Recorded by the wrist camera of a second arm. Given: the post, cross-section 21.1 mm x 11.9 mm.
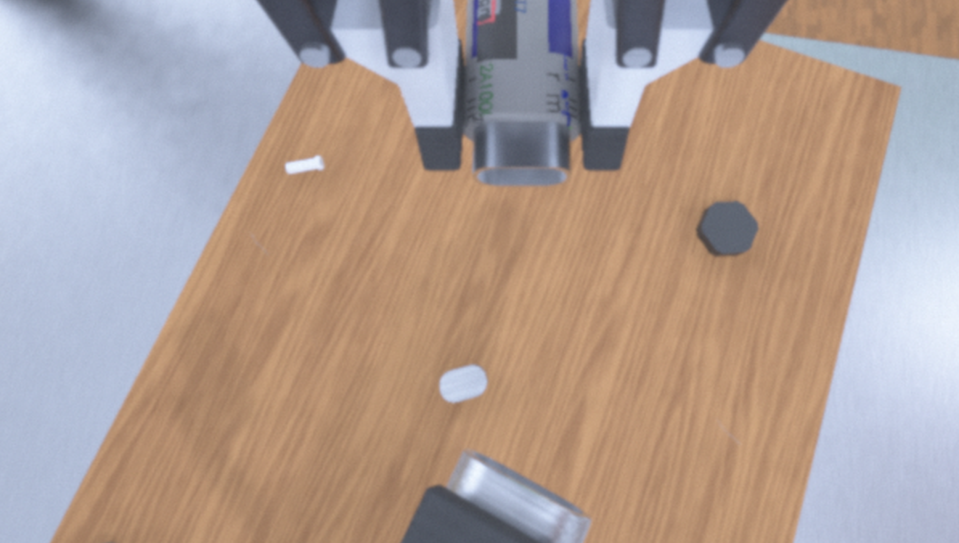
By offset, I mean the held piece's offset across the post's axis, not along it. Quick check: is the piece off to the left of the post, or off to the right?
It's off to the right.
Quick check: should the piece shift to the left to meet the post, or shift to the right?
It should shift to the left.
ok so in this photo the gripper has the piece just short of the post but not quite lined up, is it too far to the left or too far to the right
too far to the right
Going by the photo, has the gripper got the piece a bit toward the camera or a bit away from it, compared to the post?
A bit away from the camera, 2.8 mm.
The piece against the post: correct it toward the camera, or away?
toward the camera
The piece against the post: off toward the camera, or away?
away
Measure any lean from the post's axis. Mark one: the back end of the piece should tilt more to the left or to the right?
right
